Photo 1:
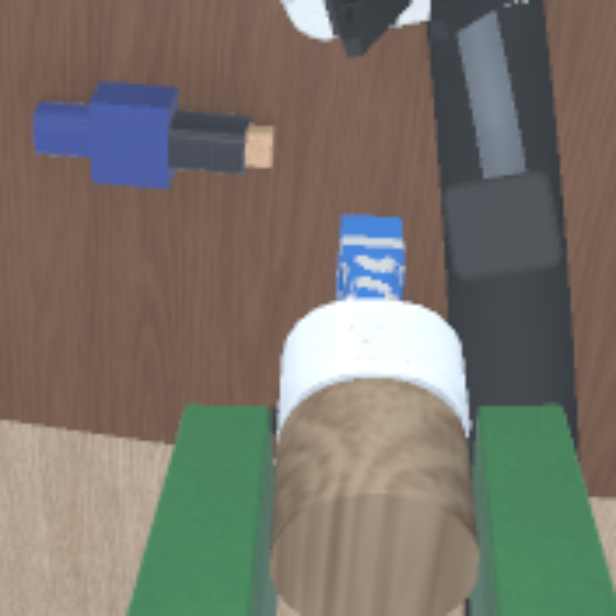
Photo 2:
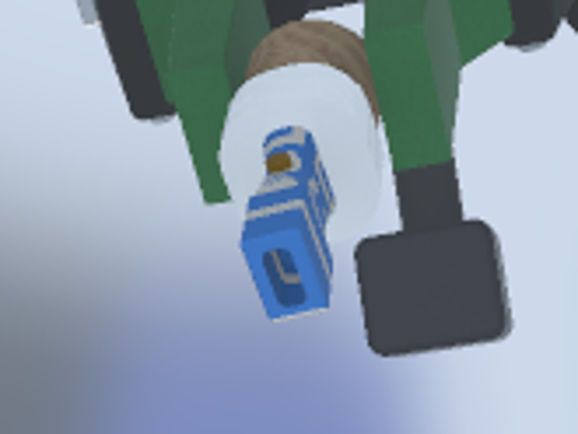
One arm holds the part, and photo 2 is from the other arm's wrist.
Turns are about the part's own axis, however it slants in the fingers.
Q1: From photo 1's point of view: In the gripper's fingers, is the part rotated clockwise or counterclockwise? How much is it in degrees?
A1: Clockwise, 5°

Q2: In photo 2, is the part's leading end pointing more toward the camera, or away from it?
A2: Toward
